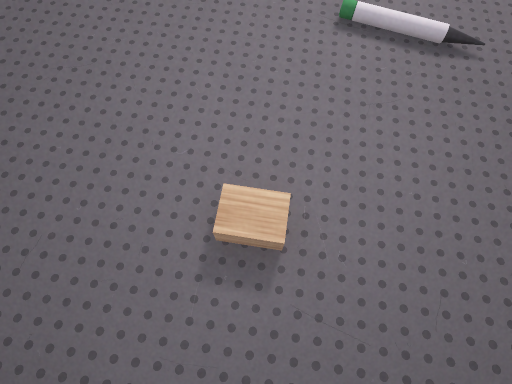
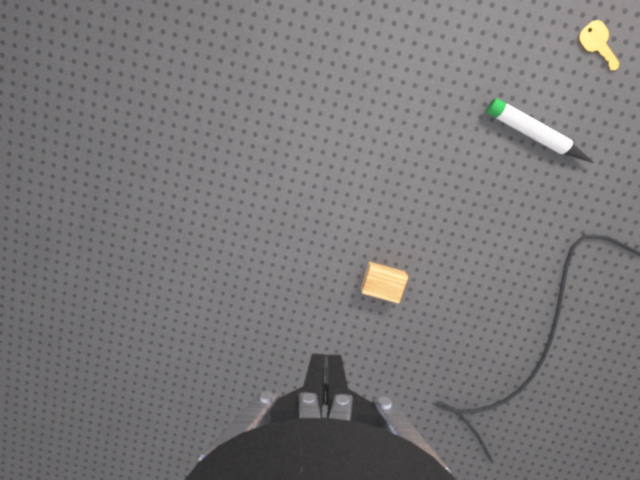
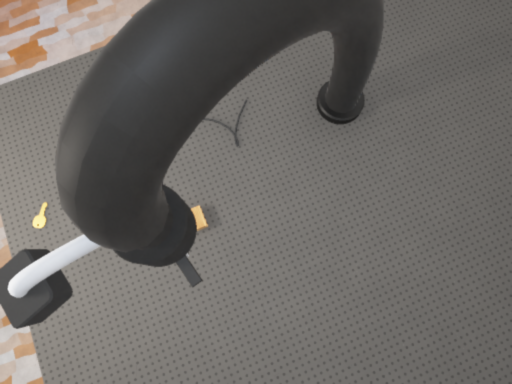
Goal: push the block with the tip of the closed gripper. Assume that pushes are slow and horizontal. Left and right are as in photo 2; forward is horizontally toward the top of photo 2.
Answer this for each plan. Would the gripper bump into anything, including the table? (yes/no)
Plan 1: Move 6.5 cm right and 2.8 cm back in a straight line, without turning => no
